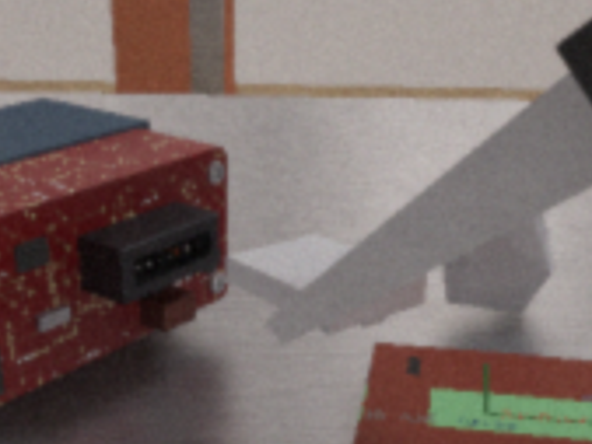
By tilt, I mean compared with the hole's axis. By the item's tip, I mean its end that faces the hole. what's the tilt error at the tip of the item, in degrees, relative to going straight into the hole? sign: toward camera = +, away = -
-10°
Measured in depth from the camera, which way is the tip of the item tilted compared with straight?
Away from the camera
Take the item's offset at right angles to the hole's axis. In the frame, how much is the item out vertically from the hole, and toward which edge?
5.6 mm, toward the top edge
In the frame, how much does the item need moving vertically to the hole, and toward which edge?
5.6 mm, toward the bottom edge
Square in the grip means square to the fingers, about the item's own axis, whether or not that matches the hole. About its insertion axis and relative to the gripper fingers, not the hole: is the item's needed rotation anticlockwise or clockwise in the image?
anticlockwise
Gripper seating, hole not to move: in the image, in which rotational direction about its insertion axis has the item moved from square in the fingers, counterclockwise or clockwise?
Clockwise
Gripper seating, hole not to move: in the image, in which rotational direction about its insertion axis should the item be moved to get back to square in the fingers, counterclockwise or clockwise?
Counterclockwise
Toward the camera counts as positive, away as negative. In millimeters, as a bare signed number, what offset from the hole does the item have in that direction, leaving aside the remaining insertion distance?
3.0
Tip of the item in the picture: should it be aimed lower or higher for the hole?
lower
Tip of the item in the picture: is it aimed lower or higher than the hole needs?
higher
